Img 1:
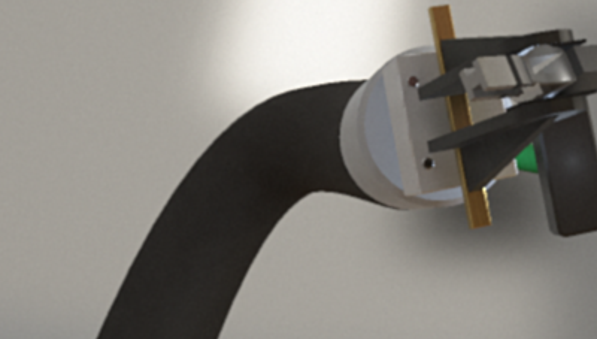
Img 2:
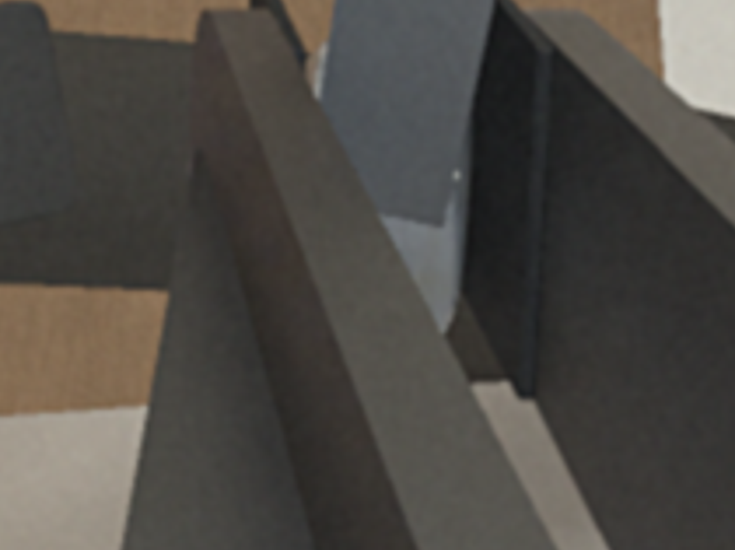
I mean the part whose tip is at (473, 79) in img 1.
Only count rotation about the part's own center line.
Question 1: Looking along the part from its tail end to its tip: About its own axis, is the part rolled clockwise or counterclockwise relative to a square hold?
clockwise
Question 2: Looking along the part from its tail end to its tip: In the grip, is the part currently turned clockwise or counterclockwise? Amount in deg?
clockwise, 15 degrees
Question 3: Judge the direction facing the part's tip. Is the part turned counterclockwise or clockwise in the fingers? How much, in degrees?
counterclockwise, 15 degrees
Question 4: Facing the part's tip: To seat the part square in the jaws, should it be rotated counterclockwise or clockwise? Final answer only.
clockwise
